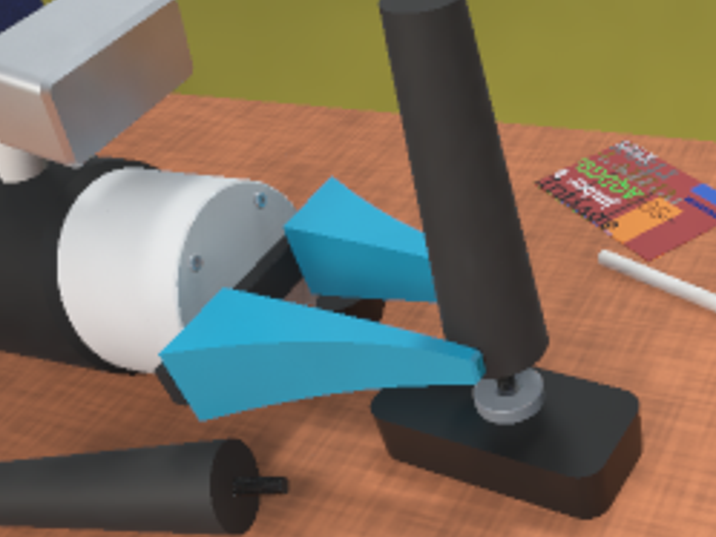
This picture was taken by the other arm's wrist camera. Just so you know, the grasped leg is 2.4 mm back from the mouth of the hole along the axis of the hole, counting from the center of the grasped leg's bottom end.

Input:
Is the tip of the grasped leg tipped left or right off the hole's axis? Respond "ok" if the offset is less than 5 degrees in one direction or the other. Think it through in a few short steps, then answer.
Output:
Tip at [507, 385]
50 mm back along its center line: [476, 247]
If it were straight, that would be at [474, 250]
The difference has a component of 2.8 px right
At about 3.68 px/mm, that's 2.8 / 3.68 = 0.8 mm
Its tail end leans asin(0.8 / 50) = 1° that way, so its tip points left
Final answer: ok
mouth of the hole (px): [507, 387]
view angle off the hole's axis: 49 degrees
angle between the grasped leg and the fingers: 90 degrees
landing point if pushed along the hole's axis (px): [508, 391]
